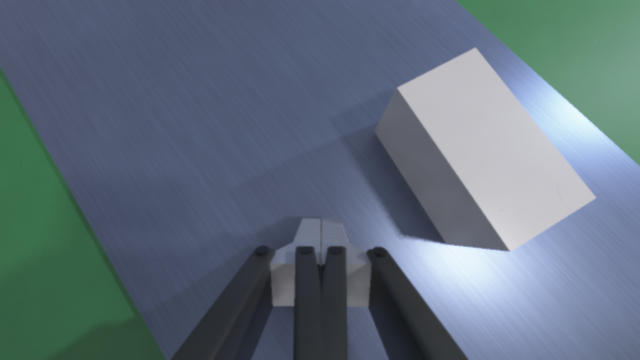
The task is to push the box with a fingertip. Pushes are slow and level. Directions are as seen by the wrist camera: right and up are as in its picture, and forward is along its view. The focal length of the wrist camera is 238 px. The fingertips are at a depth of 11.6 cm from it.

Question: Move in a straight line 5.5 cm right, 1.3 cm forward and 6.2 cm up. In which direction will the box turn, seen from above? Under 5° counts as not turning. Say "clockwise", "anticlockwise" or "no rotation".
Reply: clockwise

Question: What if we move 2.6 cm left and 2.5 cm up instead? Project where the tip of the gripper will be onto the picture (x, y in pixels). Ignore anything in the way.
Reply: [266, 183]

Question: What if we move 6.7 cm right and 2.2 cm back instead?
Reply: [491, 247]
